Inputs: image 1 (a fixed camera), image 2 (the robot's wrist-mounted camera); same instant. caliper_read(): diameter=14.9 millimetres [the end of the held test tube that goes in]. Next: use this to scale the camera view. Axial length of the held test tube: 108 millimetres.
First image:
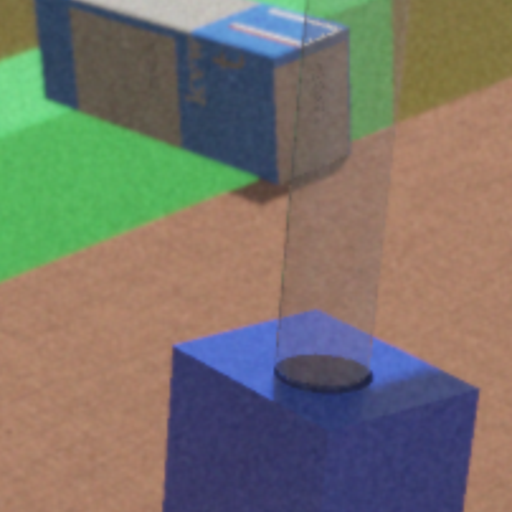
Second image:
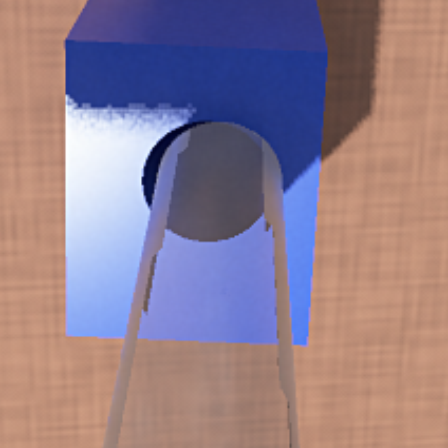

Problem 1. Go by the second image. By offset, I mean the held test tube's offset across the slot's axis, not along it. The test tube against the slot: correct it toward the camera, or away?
away
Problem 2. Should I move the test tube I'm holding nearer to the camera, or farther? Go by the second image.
I should move it farther.
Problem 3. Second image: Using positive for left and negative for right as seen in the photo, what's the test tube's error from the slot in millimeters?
-1.6 mm
